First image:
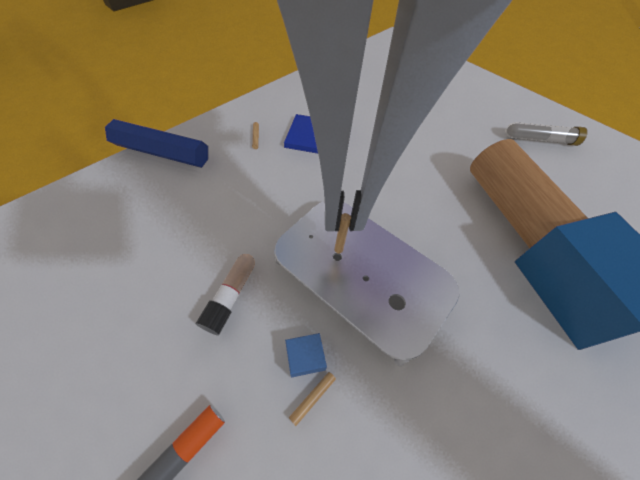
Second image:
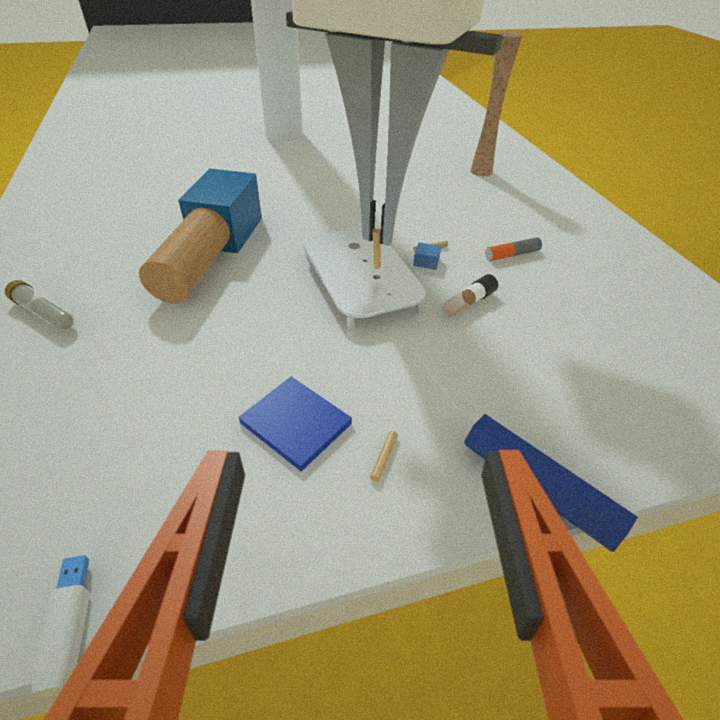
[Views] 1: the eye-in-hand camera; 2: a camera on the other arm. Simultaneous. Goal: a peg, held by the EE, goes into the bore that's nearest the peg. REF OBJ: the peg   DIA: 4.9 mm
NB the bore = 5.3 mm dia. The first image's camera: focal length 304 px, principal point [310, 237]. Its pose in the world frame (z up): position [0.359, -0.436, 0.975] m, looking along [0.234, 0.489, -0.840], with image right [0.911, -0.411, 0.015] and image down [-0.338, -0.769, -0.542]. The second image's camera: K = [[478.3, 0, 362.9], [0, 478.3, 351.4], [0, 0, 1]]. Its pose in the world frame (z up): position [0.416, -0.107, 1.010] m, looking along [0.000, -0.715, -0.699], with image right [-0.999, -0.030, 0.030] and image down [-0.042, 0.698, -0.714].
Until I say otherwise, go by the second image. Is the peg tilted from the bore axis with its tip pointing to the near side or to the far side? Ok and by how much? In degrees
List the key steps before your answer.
If it were straight, the peg would be seen about 56° from end-on
It's seen about 53° from end-on
Its rear end leans 56 - 53 = 3° to the near side, so its tip points to the far side
Answer: far side, 3 degrees
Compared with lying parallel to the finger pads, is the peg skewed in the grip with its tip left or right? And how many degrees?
right, 2 degrees
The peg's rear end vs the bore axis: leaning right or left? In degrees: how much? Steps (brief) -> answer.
Tip at [377, 266]
20 mm back along its center line: [376, 240]
If it were straight, that would be at [378, 239]
The difference has a component of 1.9 px left
At about 1.62 px/mm, that's 1.9 / 1.62 = 1.2 mm
Its rear end leans asin(1.2 / 20) = 3° that way, so its tip points right
Answer: left, 3 degrees
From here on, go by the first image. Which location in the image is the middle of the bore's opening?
[337, 256]
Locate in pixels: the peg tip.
[338, 249]
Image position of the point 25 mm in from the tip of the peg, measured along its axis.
[345, 219]
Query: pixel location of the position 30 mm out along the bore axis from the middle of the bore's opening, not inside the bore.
[343, 226]
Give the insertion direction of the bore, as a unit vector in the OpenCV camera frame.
[-0.01, 0.54, 0.84]
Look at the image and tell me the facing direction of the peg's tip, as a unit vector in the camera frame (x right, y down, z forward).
[-0.05, 0.60, 0.80]
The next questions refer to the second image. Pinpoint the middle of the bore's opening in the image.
[376, 276]
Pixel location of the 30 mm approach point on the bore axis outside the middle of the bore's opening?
[378, 236]
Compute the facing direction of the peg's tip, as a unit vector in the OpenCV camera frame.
[0.03, 0.68, 0.73]
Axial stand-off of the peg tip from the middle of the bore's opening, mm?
7.8 mm
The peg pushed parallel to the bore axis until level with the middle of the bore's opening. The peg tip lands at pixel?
[376, 276]
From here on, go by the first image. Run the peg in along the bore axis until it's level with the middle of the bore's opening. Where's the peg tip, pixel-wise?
[337, 256]
